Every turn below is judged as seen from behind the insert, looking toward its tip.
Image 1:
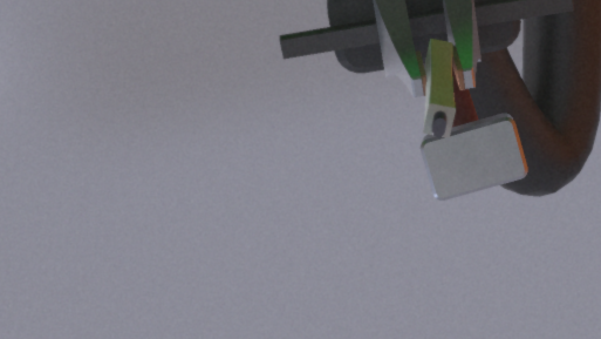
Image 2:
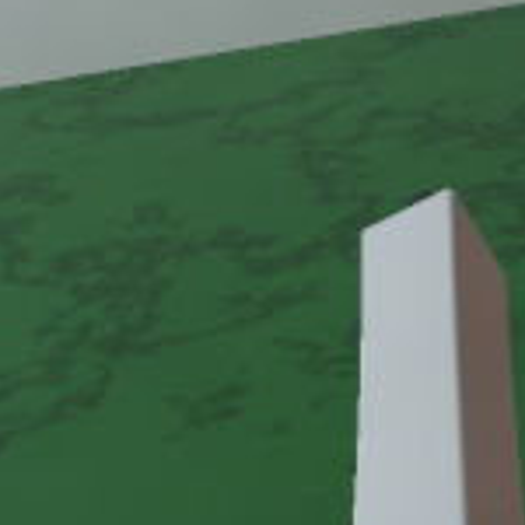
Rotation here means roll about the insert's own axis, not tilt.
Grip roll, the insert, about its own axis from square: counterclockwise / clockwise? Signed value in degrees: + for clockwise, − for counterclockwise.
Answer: -20
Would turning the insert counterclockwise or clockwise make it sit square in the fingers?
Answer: clockwise
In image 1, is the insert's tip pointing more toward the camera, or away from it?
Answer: toward
